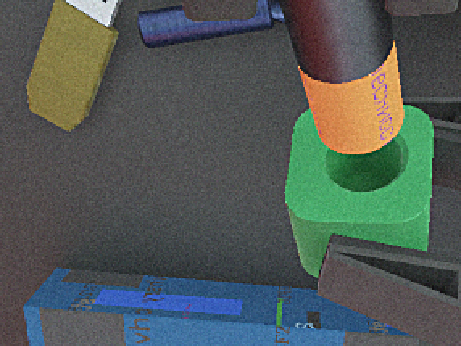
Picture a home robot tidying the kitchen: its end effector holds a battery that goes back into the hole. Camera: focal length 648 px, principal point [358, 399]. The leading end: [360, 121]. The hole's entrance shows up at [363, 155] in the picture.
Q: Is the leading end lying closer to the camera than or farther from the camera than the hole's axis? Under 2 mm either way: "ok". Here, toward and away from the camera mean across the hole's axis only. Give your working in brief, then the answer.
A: Leading end at [360, 121], hole at [363, 155]
Gap along the axis ≈ 14.6 mm
Pushed straight in, it lands at [364, 181]
Its miss has a component of 26.0 px closer to the camera
Scale that way ≈ 4.29 px/mm
Offset = 26.0 / 4.29 = 6.1 mm
So: Closer
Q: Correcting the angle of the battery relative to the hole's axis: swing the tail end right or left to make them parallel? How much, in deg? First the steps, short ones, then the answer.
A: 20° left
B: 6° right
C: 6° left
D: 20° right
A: Leading end at [360, 121]
10 mm back along its center line: [349, 70]
If it were straight, that would be at [356, 70]
The difference has a component of 6.8 px left
At about 6.71 px/mm, that's 6.8 / 6.71 = 1.0 mm
Its tail end leans asin(1.0 / 10) = 6° that way, so its leading end points right
So: B
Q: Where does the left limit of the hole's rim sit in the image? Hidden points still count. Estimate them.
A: [324, 159]
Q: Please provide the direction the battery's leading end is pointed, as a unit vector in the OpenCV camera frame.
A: [0.16, 0.36, 0.92]
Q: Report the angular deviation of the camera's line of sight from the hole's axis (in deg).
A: 42°
